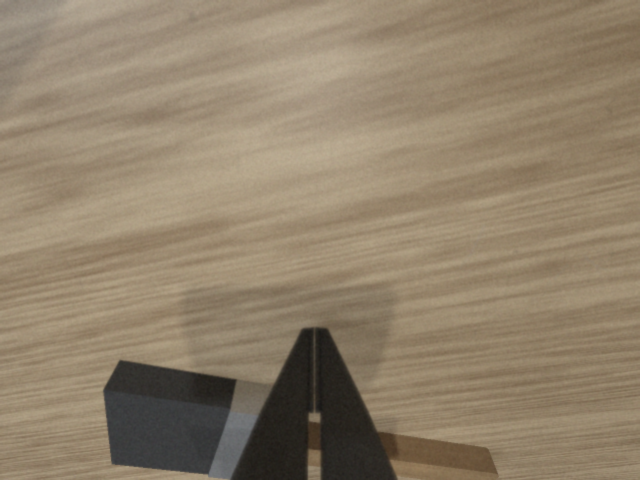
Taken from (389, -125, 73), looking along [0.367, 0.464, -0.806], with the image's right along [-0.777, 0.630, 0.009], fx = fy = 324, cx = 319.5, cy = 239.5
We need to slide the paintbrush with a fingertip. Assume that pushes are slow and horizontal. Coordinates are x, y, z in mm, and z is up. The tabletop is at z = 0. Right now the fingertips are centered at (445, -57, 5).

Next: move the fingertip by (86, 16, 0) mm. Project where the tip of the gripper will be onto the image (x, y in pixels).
(190, 426)

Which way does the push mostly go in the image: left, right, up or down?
left

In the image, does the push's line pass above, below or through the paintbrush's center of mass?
Above it

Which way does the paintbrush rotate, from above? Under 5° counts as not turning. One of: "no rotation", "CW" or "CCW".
CCW

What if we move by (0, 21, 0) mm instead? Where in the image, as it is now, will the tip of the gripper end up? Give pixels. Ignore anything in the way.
(351, 360)

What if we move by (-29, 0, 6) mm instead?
(392, 306)

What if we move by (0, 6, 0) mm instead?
(325, 340)

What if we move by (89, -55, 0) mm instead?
(20, 357)
